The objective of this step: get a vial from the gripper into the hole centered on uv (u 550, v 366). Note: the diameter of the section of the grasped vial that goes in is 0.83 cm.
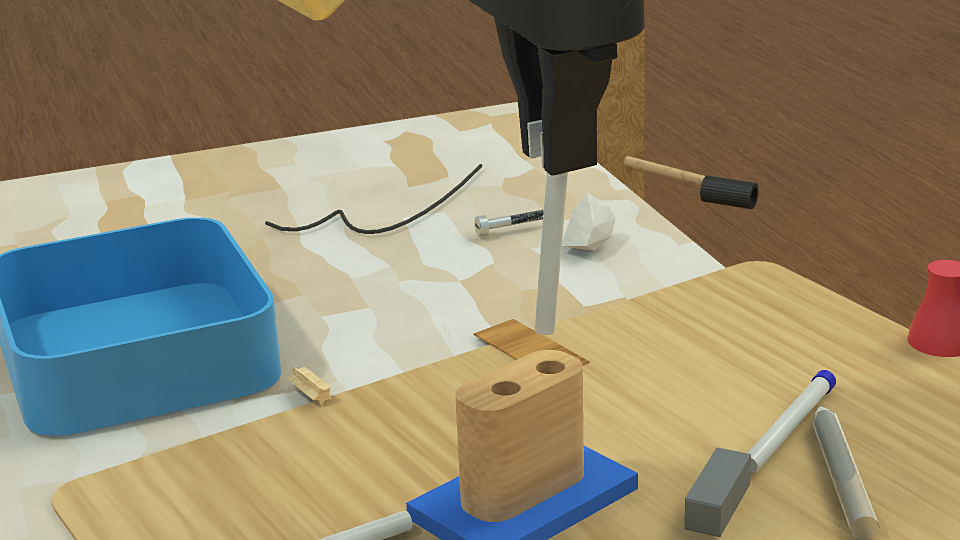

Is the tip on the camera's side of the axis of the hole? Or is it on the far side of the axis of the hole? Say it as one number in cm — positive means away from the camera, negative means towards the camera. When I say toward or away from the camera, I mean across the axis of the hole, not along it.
-0.8

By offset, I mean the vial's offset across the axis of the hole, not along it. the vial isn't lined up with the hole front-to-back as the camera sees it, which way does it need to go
back, away from the camera

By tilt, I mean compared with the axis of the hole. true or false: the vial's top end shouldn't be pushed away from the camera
true

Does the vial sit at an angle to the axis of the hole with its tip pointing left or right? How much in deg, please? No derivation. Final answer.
left, 6°

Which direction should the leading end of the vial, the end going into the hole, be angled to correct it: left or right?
right

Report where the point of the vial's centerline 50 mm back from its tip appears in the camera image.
[554, 211]

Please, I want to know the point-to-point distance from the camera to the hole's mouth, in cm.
66.4 cm

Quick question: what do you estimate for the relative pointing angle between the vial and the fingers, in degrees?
12°

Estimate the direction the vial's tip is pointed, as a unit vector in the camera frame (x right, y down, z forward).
[-0.06, 0.95, 0.30]

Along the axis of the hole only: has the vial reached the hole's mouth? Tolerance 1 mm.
no

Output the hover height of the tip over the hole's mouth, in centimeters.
2.0 cm

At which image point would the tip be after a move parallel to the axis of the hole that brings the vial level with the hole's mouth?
[545, 376]
